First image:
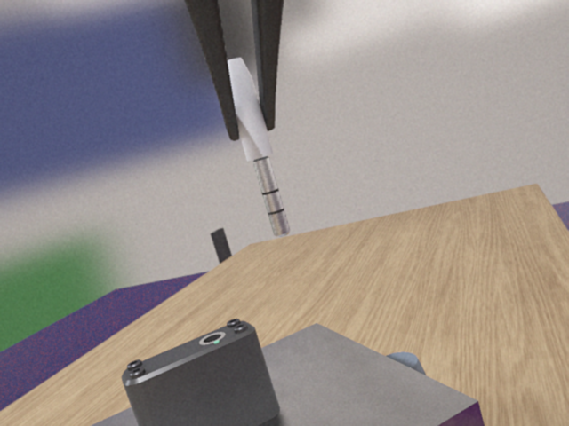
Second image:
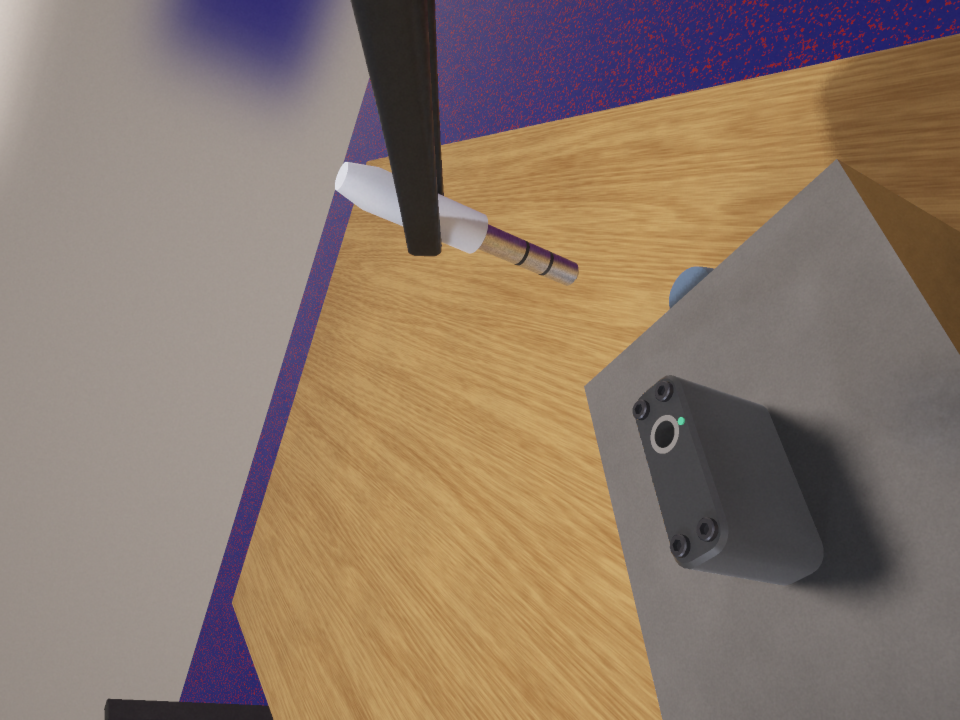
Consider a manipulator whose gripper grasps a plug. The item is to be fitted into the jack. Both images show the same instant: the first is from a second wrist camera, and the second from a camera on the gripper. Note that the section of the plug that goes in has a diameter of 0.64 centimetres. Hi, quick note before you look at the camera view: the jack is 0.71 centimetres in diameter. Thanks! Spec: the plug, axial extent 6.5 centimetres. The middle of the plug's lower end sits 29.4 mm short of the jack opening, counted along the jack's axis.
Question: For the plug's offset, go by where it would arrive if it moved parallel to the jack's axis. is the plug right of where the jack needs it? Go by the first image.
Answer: yes
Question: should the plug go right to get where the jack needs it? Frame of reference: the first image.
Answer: no
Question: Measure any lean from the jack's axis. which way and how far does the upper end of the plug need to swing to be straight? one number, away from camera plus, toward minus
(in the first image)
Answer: +3°
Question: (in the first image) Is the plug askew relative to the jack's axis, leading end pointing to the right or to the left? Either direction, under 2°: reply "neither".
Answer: neither
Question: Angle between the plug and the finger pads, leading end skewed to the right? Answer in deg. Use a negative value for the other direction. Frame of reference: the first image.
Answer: 0
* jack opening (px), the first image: [212, 338]
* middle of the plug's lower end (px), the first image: [282, 235]
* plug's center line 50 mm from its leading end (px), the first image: [244, 102]
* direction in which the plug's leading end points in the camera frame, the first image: [0.27, 0.95, 0.17]
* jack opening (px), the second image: [664, 434]
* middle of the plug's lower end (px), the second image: [573, 275]
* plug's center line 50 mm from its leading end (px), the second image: [402, 202]
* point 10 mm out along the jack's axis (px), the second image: [634, 425]
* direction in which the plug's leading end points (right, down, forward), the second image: [0.82, 0.27, 0.50]
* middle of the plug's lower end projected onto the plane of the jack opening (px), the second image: [658, 307]
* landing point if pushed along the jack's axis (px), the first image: [304, 308]
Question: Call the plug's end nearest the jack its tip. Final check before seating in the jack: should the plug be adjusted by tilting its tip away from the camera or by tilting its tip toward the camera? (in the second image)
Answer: It should be adjusted by tilting its tip 2° toward the camera.
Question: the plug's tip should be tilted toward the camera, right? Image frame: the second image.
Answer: yes
